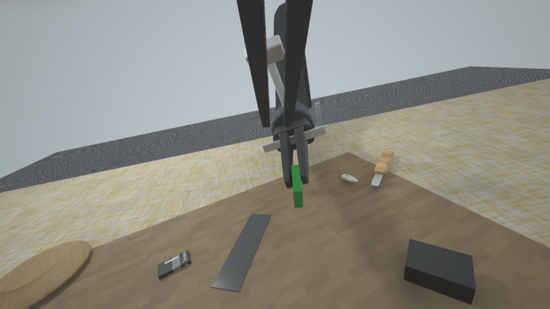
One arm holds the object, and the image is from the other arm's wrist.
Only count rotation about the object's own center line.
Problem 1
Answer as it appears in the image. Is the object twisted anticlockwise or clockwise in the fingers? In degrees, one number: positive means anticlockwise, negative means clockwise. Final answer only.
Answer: -14.5
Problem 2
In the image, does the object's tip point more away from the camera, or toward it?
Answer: Toward
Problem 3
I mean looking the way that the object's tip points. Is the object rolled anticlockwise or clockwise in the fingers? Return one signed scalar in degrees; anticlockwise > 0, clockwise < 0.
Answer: 14.5
